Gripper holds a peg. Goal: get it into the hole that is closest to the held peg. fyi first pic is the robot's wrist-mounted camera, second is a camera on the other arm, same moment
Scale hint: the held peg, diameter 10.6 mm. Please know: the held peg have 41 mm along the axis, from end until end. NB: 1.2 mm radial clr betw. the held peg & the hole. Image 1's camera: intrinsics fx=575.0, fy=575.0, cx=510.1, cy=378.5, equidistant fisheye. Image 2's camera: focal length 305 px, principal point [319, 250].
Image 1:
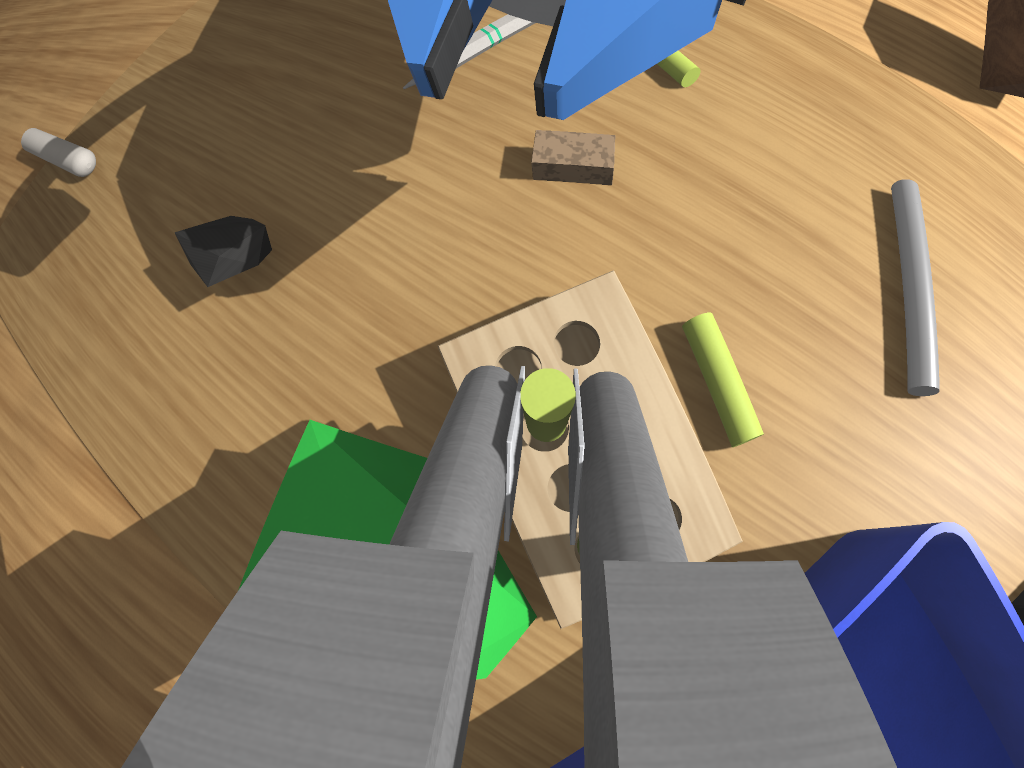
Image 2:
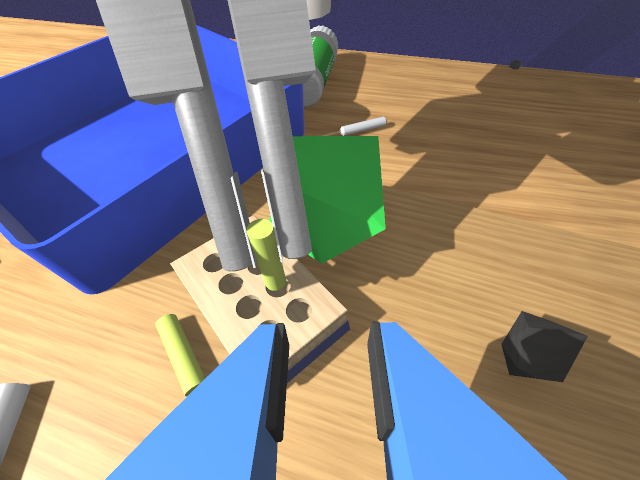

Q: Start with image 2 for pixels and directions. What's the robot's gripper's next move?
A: It's lined up and straight, so slide it straight in.
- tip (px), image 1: [546, 421]
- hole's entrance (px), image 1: [544, 427]
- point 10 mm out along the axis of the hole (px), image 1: [544, 423]
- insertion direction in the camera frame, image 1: [0.06, 0.20, 0.98]
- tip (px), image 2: [275, 281]
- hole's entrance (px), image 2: [278, 286]
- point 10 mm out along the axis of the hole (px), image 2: [275, 275]
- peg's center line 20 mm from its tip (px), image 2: [268, 258]
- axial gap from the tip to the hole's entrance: 6.3 mm
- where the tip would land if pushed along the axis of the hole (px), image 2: [277, 287]
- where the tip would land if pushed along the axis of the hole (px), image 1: [546, 424]
